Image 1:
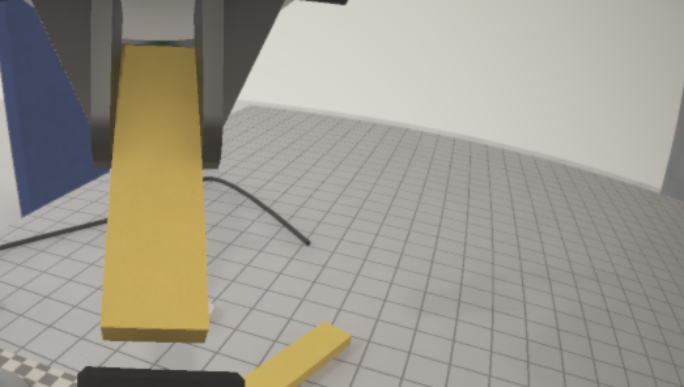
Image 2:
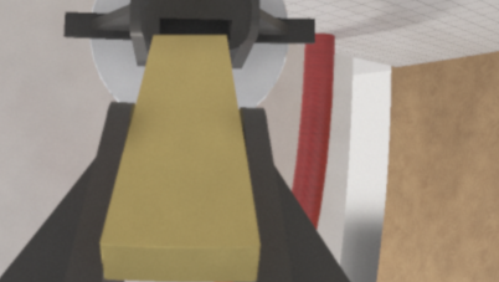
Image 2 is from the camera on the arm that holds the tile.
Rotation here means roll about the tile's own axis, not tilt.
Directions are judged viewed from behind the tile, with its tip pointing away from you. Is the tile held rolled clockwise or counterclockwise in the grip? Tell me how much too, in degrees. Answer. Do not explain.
Counterclockwise, 2 degrees
